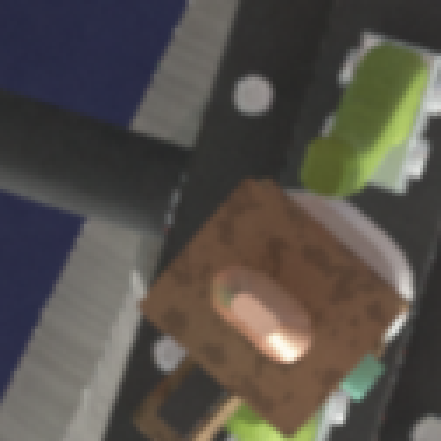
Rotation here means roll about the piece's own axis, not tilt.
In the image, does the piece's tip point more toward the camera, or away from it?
Toward
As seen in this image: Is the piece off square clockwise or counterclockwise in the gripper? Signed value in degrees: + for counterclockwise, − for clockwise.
-24
